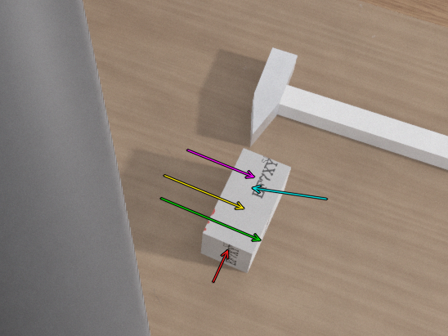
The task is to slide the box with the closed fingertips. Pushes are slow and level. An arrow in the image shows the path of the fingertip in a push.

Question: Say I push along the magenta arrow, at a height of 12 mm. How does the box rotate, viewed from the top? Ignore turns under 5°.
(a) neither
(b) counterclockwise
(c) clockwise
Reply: c
